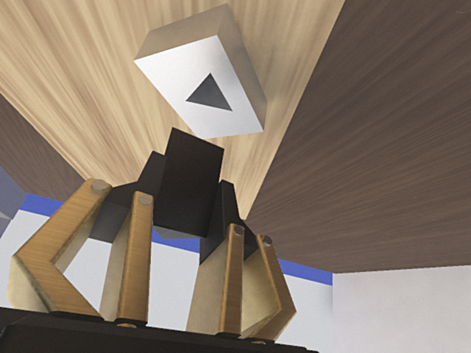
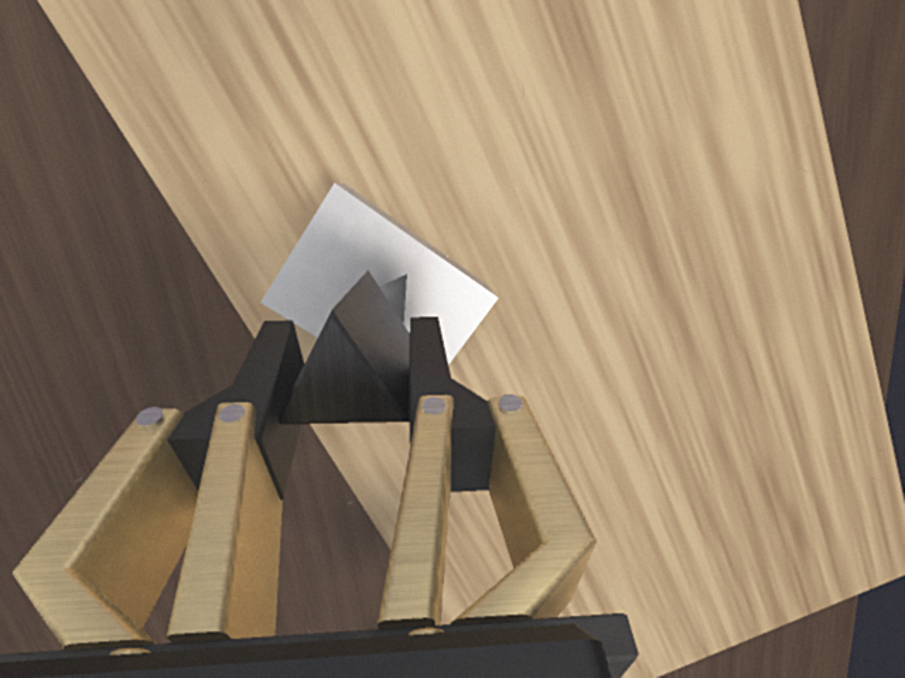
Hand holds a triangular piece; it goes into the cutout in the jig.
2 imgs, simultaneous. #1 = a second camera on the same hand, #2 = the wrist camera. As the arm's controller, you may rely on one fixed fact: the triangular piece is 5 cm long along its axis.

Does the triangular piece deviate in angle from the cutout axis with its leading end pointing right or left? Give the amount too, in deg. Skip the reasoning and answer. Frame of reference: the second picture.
right, 2.7°
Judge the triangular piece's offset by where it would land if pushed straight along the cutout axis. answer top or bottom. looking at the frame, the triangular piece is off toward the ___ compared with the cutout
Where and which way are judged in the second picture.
top
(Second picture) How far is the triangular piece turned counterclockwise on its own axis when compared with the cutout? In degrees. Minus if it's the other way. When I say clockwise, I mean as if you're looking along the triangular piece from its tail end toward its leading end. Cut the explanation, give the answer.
36.1
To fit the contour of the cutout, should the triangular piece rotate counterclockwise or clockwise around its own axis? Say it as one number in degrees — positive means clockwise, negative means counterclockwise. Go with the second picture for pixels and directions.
36.1
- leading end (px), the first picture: (193, 144)
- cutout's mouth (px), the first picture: (209, 96)
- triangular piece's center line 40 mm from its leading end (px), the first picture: (177, 214)
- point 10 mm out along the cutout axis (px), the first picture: (205, 109)
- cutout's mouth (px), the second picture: (381, 311)
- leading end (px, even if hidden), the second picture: (372, 324)
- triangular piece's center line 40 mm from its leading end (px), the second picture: (347, 372)
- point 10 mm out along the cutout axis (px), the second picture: (378, 318)
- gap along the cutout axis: 32.7 mm
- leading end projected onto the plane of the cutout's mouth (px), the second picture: (380, 301)
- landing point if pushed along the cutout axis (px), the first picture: (206, 99)
